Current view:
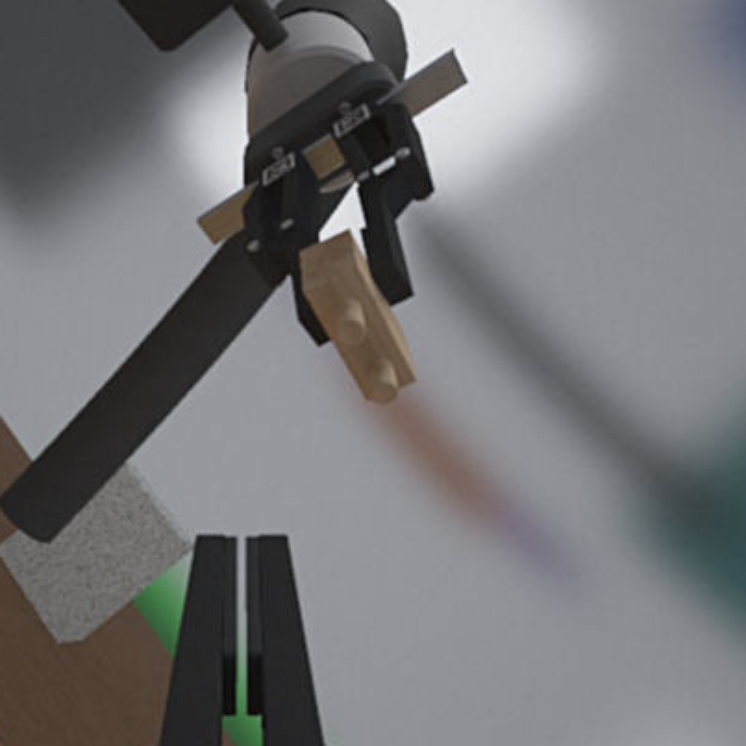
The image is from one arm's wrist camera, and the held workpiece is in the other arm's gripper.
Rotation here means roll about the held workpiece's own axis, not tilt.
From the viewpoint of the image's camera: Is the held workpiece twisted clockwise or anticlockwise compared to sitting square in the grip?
clockwise
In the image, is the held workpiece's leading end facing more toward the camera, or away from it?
toward
